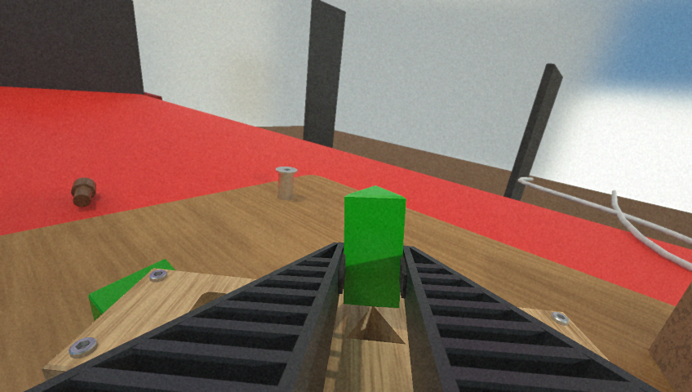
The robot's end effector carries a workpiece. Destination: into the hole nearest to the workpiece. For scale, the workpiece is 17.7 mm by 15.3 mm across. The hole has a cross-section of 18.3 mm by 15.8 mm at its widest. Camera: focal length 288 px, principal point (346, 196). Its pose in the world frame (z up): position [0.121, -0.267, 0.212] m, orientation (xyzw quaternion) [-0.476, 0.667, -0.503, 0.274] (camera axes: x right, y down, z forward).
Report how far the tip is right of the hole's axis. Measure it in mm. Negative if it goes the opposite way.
-2.9
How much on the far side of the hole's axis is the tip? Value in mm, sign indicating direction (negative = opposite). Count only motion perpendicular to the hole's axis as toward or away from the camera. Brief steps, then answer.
Tip at (371, 298), hole at (374, 327)
Gap along the axis ≈ 6.0 mm
Pushed straight in, it lands at (368, 312)
Its miss has a component of 13.4 px away from the camera
Scale that way ≈ 2.19 px/mm
Offset = 13.4 / 2.19 = 6.1 mm
Answer: 6.1
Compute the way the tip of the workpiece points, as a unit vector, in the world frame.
[-0.14, -0.05, -0.99]
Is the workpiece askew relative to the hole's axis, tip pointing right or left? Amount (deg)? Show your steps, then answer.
Tip at (371, 298)
30 mm back along its center line: (374, 212)
If it were straight, that would be at (385, 216)
The difference has a component of 12.1 px left
At about 3.31 px/mm, that's 12.1 / 3.31 = 3.7 mm
Its upper end leans asin(3.7 / 30) = 7° that way, so its tip points right
Answer: right, 7 degrees
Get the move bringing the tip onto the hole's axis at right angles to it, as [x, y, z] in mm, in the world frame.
[-6.6, 1.3, 0.0]
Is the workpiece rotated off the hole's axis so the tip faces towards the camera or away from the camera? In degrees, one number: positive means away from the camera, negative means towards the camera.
-5
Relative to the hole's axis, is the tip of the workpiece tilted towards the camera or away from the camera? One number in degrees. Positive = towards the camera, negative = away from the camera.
5
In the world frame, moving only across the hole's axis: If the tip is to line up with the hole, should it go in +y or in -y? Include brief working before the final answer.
Move right ≈ 2.9 mm, along [-0.59, -0.81, 0.00]
Move away from the camera ≈ -6.1 mm, along [0.81, -0.59, 0.00]
y: 2.9 × -0.81 + -6.1 × -0.59 = 1.2 mm
Answer: +y
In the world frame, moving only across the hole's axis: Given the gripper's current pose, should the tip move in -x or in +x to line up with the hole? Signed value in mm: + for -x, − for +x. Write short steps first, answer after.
Move right ≈ 2.9 mm, along [-0.59, -0.81, 0.00]
Move away from the camera ≈ -6.1 mm, along [0.81, -0.59, 0.00]
x: 2.9 × -0.59 + -6.1 × 0.81 = -6.7 mm
Answer: 6.7
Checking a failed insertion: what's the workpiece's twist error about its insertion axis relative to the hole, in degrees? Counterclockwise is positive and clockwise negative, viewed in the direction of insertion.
-5°
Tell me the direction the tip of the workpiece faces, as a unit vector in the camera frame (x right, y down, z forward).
[-0.01, 0.97, 0.24]
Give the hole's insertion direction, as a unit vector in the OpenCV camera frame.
[-0.11, 0.93, 0.34]
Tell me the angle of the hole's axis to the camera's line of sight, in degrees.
47 degrees
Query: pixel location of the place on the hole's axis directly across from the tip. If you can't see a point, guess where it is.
(377, 313)
